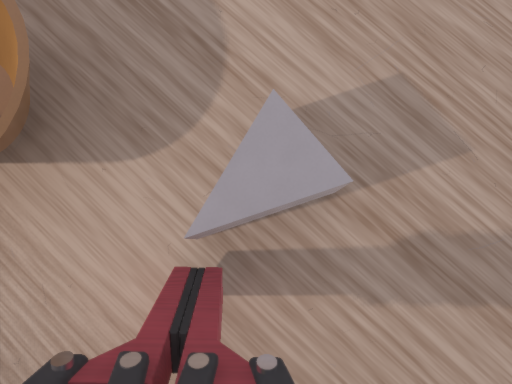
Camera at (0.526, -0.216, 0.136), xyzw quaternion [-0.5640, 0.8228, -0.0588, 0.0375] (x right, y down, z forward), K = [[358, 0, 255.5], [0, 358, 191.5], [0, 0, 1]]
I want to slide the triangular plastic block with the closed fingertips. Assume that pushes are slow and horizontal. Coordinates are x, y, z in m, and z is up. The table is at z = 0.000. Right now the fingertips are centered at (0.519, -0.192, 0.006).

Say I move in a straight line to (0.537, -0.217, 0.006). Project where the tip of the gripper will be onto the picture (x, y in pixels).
(247, 211)

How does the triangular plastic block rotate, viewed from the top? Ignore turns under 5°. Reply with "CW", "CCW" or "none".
CW
